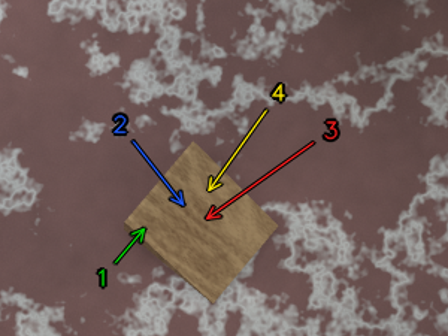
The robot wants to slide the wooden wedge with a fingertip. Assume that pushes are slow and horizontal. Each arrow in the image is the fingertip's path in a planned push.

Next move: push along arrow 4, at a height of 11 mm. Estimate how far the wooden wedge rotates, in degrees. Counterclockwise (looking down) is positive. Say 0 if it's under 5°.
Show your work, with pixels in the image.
The push goes from (266, 110) to (209, 190).
In the image, it goes mostly down.
The center of mass is at (190, 215).
The push's line passes through the center of mass.
Pushing down, through the center of mass, slides it with almost no turn.
Answer: 0
